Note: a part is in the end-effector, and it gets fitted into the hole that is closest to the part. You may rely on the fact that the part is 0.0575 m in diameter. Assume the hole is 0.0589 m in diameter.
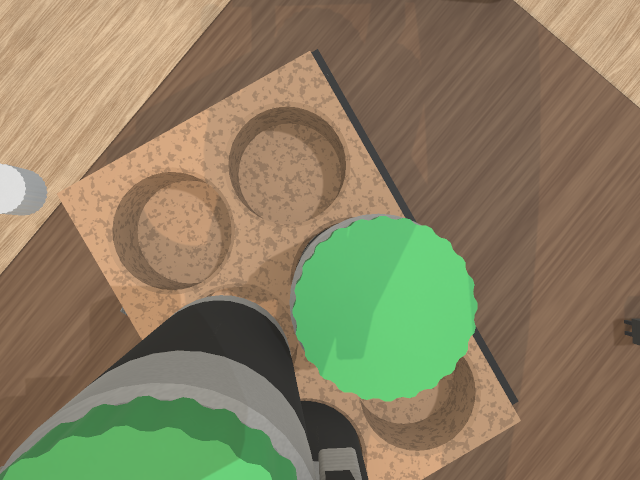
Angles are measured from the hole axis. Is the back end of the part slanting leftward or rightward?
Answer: It slants rightward.
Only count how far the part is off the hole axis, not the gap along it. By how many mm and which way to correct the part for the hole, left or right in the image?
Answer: 1 mm right
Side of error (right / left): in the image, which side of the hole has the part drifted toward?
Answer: Left
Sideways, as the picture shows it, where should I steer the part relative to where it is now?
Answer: Further right
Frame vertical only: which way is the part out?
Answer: Toward the top
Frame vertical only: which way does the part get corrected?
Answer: Toward the bottom
